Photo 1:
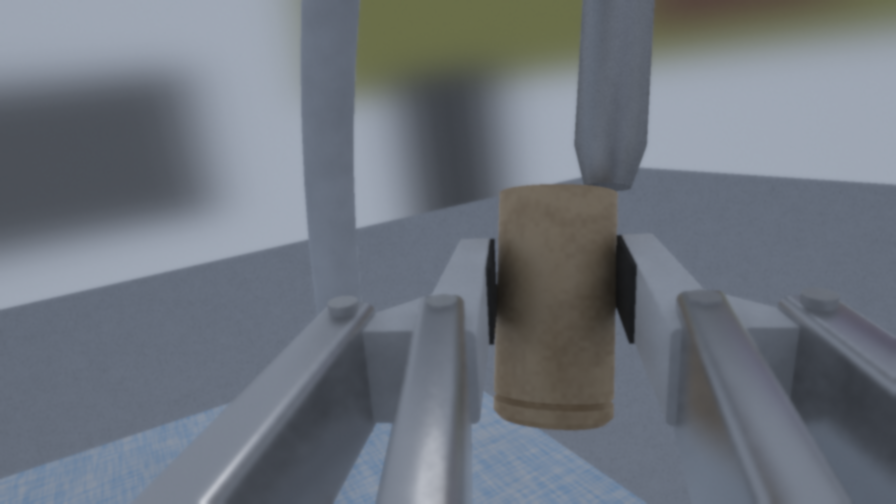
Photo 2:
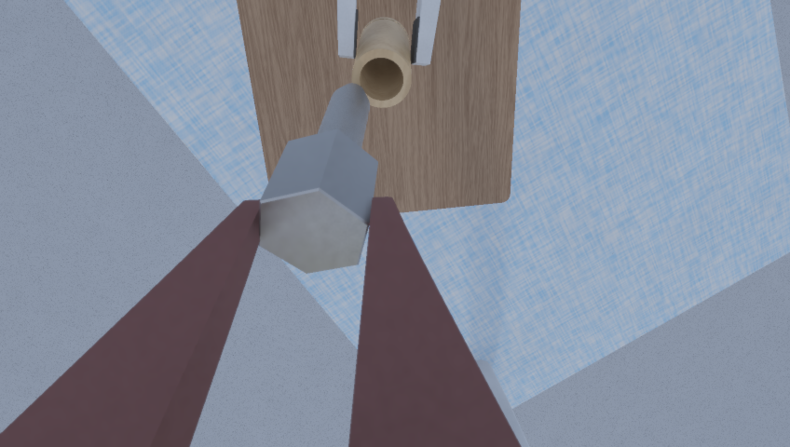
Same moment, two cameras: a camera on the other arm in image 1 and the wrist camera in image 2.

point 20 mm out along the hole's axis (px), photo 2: [379, 100]
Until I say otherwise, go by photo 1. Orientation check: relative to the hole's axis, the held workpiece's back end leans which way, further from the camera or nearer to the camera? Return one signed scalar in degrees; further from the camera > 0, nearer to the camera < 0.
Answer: 1
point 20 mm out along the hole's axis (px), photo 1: [559, 103]
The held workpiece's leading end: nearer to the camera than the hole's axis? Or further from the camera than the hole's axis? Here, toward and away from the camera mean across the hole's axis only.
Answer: further
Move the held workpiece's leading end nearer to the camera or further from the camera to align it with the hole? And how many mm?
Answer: nearer, 7.8 mm
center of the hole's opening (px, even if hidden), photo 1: [557, 194]
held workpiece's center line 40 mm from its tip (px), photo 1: [617, 15]
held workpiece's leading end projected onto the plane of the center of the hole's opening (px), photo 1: [607, 199]
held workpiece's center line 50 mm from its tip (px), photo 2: [334, 159]
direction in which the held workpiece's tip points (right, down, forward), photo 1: [-0.07, 0.99, -0.07]
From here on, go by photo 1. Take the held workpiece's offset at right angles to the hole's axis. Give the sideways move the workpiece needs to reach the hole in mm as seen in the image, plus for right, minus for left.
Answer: -10.8 mm
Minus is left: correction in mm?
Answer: -10.8 mm
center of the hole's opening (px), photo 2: [381, 79]
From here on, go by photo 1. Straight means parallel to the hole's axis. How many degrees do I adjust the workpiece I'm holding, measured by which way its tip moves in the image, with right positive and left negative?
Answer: 2°
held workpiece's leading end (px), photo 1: [607, 187]
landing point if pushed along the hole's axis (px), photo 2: [353, 92]
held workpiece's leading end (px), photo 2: [353, 95]
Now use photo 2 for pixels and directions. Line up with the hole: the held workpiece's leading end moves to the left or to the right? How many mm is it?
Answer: right, 10.9 mm
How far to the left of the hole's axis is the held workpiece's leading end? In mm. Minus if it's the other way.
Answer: 10.9
